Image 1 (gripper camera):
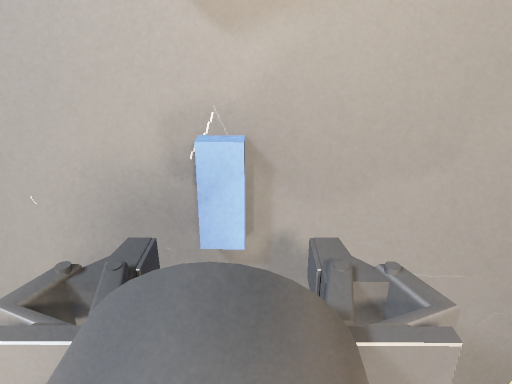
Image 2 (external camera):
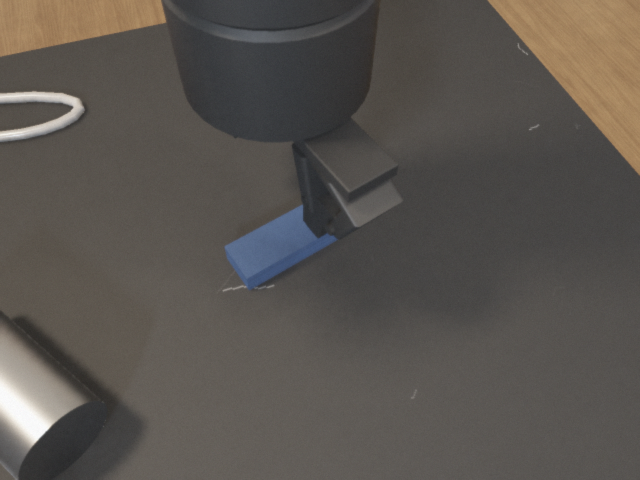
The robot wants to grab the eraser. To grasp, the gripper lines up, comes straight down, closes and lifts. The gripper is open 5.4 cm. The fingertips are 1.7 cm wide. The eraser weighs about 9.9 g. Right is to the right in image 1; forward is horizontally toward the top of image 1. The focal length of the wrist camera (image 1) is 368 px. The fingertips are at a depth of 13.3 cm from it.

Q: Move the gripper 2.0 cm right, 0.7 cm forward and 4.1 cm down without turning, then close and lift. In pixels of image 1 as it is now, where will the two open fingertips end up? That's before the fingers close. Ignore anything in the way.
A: [223, 194] and [342, 194]

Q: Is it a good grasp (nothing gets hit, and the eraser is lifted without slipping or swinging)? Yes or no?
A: No
